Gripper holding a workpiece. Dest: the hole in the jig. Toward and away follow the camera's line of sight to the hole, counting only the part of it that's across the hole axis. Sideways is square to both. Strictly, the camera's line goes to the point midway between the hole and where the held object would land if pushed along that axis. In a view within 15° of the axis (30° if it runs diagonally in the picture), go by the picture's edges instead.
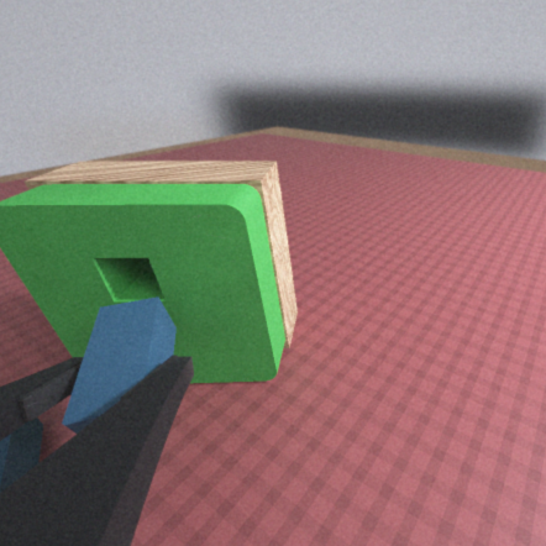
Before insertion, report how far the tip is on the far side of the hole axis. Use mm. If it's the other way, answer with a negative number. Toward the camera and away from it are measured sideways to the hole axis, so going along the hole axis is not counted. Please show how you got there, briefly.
Tip at [141, 317], hole at [130, 280]
Gap along the axis ≈ 7.6 mm
Pushed straight in, it lands at [151, 305]
Its miss has a component of 10.4 px away from the camera
Scale that way ≈ 1.97 px/mm
Offset = 10.4 / 1.97 = 5.3 mm
So: +5.3
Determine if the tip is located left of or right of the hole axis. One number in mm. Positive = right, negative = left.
+11.2
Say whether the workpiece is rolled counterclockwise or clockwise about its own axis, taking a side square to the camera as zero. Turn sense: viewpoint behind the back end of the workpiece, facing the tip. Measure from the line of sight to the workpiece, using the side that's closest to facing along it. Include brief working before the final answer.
Across its tip, its midline runs from [114, 322] to [166, 312]
Square to the camera, that would run from [112, 314] to [167, 319]
So it's rolled about 27° counterclockwise
So: Counterclockwise
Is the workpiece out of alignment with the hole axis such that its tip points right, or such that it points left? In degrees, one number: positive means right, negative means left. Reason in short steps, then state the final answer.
Tip at [141, 317]
30 mm back along its center line: [126, 387]
If it were straight, that would be at [88, 380]
The difference has a component of 34.7 px right
At about 3.56 px/mm, that's 34.7 / 3.56 = 9.7 mm
Its back end leans asin(9.7 / 30) = 19° that way, so its tip points left
So: -19
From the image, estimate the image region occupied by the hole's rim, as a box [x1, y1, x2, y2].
[94, 258, 163, 300]
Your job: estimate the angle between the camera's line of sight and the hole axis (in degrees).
45°
